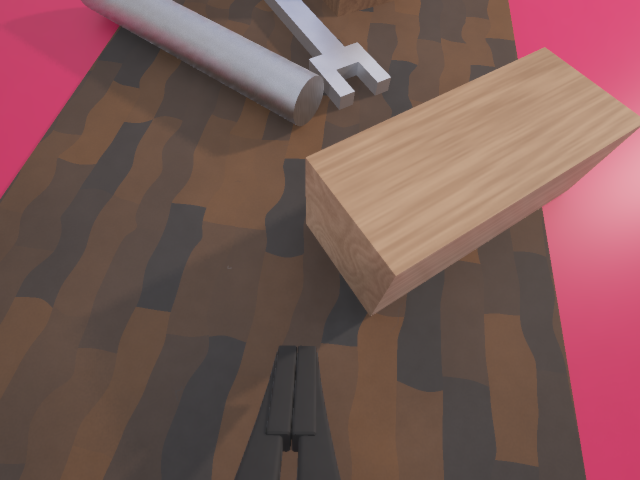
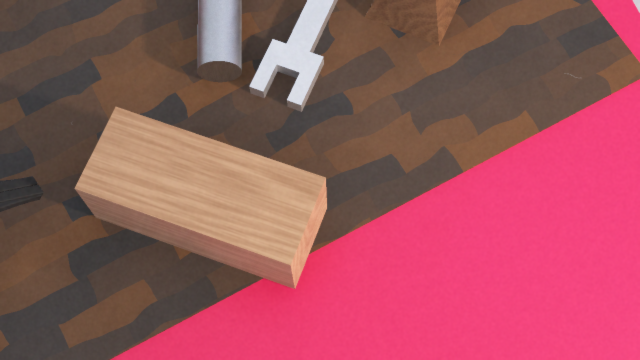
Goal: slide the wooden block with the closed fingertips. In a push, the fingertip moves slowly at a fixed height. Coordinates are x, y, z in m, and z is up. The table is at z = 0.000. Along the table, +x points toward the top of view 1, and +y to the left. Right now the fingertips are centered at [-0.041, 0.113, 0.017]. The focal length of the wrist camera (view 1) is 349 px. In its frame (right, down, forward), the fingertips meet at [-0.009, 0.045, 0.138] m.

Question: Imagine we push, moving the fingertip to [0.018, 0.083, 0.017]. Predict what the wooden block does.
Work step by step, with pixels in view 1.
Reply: The push goes from [297, 353] to [365, 225].
In view 1, it goes mostly up.
The center of mass is at [460, 176]. Projected to the push's height, it's at [453, 187].
The push's line passes left of the center of mass.
Pushing up, left of the center of mass, turns it clockwise.
Answer: It slides, and turns clockwise by about 10° (seen from above).

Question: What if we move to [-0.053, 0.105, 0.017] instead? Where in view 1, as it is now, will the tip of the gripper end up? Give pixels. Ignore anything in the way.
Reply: [316, 388]
